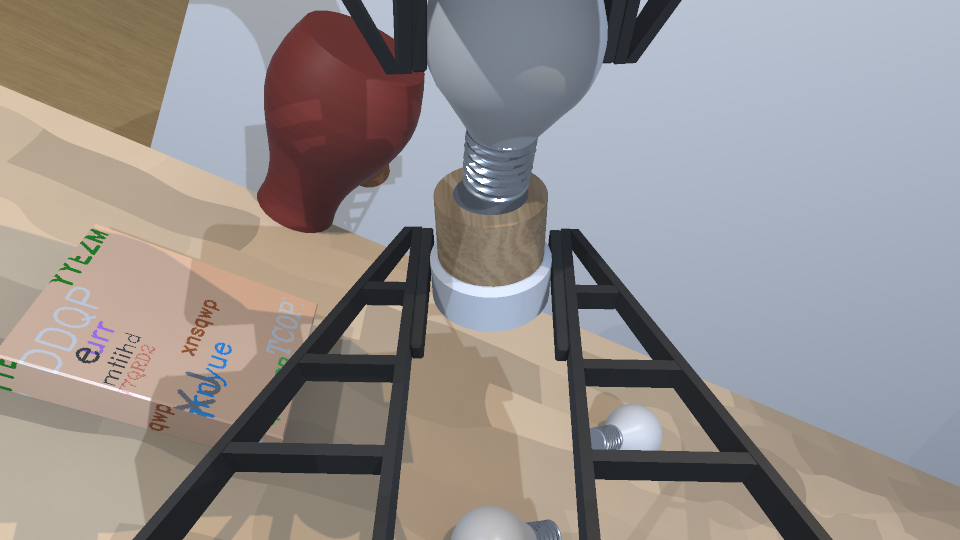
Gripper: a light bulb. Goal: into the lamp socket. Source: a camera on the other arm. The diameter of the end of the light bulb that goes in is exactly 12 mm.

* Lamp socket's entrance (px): (490,193)
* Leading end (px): (495,181)
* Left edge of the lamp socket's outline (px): (453,193)
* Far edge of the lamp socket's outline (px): (490,172)
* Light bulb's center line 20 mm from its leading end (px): (508,81)
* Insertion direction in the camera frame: [0.01, 0.76, 0.65]
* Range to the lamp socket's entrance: 11.3 cm
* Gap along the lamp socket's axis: 2 mm
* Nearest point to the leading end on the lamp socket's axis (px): (490,185)
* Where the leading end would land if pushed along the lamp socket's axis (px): (495,189)
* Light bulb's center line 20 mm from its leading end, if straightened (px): (496,71)
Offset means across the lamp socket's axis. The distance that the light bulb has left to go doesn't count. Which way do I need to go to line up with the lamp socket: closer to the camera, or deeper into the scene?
Closer to the camera.
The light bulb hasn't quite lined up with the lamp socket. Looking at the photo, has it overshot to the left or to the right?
It has overshot to the right.
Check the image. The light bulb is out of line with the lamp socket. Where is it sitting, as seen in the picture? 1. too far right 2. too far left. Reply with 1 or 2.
1
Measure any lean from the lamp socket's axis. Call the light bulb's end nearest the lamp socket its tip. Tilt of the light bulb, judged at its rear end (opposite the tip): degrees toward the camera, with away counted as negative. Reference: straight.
9°
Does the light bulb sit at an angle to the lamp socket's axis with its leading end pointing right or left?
Left
